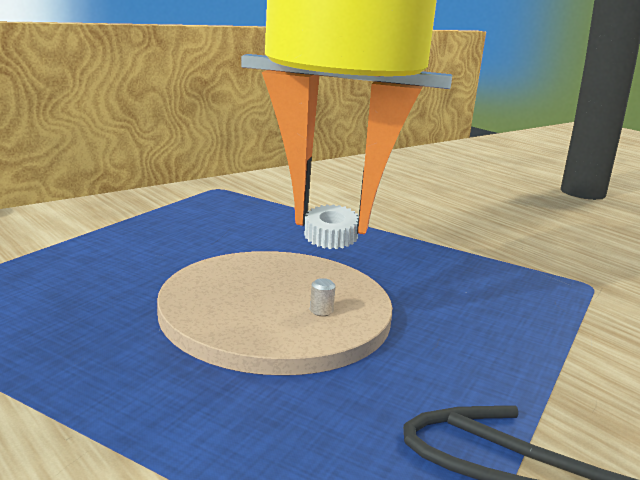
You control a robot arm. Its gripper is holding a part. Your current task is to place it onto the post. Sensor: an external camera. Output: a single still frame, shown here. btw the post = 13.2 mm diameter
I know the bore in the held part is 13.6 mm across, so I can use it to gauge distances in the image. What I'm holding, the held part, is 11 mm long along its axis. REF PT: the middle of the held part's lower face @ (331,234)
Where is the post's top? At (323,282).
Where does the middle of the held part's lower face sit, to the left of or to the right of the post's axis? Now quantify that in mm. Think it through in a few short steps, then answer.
Leading end at (331,234), post at (323,282)
Gap along the axis ≈ 26.6 mm
Pushed straight on, it lands at (327,280)
Its miss has a component of 3.4 px to the right
Scale that way ≈ 1.83 px/mm
Offset = 3.4 / 1.83 = 1.9 mm
Answer: 1.9 mm right
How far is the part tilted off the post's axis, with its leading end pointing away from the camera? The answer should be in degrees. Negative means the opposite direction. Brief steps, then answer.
If it were straight, the part would be seen about 69° from end-on
It's seen about 59° from end-on
Its rear end leans 69 - 59 = 10° nearer to the camera, so its leading end points further from the camera
Answer: +10
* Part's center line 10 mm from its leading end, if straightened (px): (332,217)
